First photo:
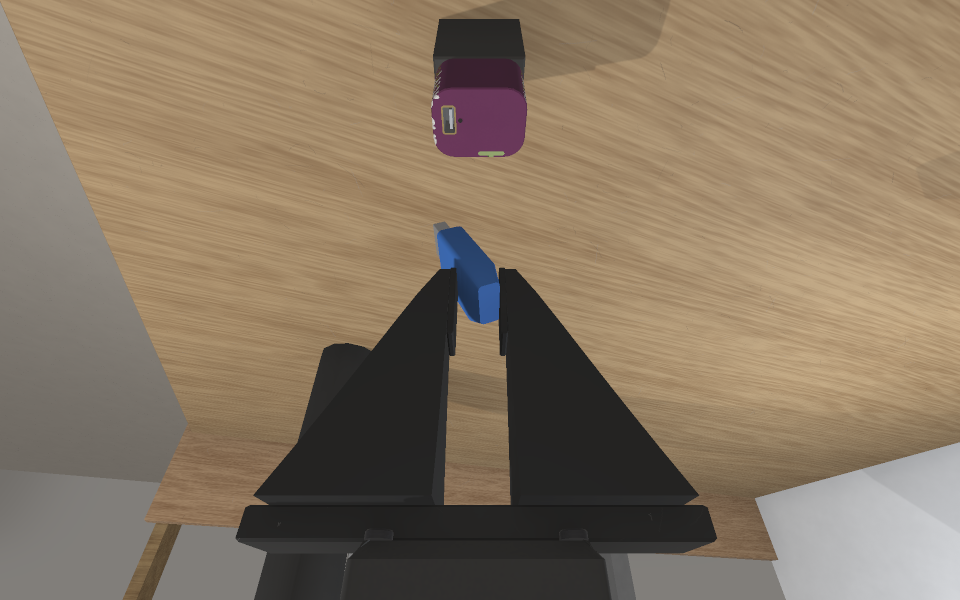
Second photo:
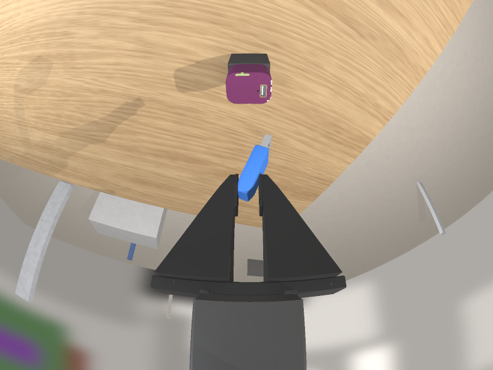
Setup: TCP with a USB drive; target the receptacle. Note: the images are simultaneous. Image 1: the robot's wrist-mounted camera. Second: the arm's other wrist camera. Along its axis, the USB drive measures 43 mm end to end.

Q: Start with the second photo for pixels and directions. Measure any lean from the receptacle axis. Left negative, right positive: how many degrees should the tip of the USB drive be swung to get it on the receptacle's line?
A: -24.7°
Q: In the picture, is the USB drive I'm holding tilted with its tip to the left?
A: No
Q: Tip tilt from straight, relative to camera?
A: 12.8° toward the camera.
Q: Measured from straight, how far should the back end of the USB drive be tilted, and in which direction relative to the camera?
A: 12.8°, toward the camera
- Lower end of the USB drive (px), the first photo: (440, 238)
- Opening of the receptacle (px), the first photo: (448, 120)
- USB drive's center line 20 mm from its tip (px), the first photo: (460, 264)
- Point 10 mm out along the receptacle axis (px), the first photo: (447, 131)
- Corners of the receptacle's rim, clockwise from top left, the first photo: (442, 107), (453, 107), (455, 133), (444, 133)
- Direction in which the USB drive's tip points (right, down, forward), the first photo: [-0.38, -0.53, 0.76]
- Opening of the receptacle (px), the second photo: (263, 91)
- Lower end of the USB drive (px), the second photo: (268, 140)
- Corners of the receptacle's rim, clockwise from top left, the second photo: (260, 85), (266, 85), (265, 96), (260, 96)
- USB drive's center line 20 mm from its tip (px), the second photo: (257, 163)
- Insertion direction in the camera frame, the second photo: [0.00, -0.78, 0.62]
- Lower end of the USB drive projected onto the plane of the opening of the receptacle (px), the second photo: (262, 91)
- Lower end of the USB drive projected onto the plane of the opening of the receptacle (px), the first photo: (450, 119)
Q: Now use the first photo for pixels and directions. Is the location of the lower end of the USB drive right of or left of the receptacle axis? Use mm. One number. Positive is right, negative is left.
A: 0.9
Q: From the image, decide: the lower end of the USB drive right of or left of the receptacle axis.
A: Right
